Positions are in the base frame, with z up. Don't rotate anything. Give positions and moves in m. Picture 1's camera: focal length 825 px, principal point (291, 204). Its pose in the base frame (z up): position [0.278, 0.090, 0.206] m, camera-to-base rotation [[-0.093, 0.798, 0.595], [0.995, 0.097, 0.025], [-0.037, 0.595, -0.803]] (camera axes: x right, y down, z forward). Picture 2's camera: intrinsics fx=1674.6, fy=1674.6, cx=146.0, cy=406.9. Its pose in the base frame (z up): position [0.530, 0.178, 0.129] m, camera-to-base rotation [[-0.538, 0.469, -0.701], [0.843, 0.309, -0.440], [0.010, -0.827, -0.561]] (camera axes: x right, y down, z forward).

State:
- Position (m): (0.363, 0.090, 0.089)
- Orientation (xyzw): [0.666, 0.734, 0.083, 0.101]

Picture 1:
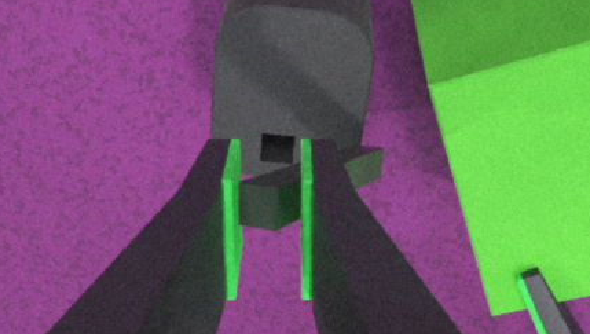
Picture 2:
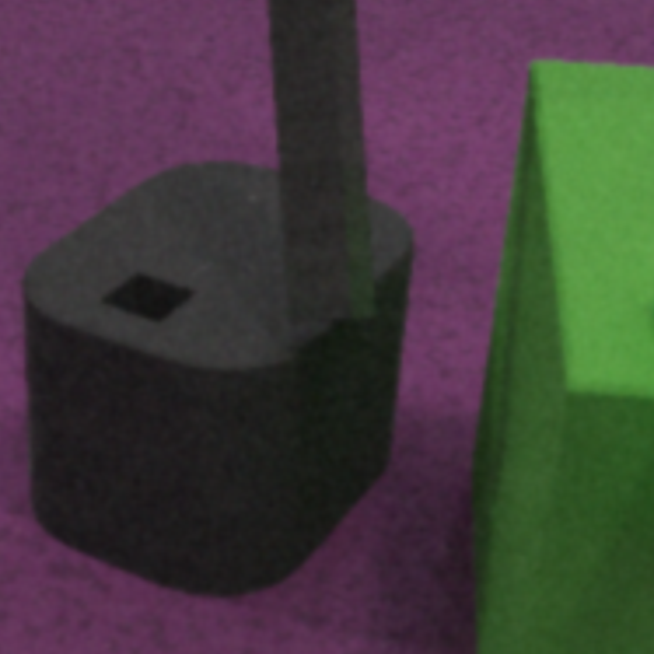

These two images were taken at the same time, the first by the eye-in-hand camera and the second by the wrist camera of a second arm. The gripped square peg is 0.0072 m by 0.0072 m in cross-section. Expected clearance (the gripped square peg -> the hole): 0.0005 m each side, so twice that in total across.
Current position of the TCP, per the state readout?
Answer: (0.363, 0.090, 0.089)

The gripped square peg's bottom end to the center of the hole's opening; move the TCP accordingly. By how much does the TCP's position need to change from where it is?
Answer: (0.001, -0.023, -0.004)
